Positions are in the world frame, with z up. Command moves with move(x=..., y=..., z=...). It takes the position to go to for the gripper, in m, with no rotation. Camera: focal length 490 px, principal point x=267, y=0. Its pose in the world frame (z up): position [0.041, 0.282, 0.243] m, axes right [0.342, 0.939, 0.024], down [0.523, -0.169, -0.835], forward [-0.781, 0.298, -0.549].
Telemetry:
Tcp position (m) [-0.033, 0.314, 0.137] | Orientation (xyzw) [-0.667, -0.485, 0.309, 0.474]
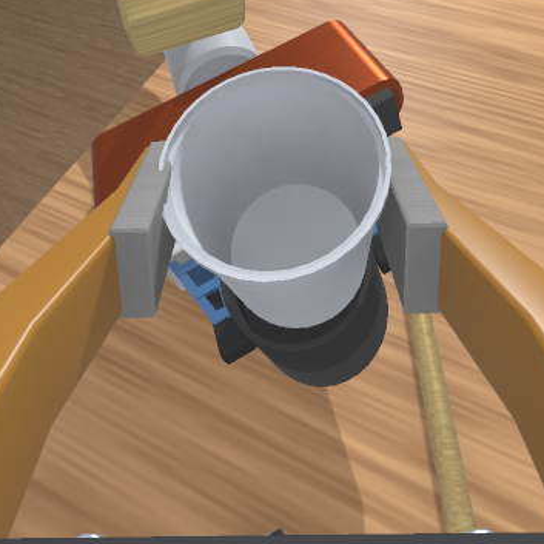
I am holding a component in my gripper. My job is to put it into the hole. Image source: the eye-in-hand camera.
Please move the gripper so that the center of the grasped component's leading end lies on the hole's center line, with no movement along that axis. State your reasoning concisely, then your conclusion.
Now at [-0.033, 0.314, 0.137]
Move by [-0.002, -0.002, -0.001]
x: -0.033 - 0.002 = -0.035
y: 0.314 - 0.002 = 0.312
z: 0.137 - 0.001 = 0.136
=> move(x=-0.035, y=0.312, z=0.136)
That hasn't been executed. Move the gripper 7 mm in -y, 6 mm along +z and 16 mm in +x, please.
move(x=-0.017, y=0.307, z=0.143)
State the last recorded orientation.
[-0.667, -0.485, 0.309, 0.474]
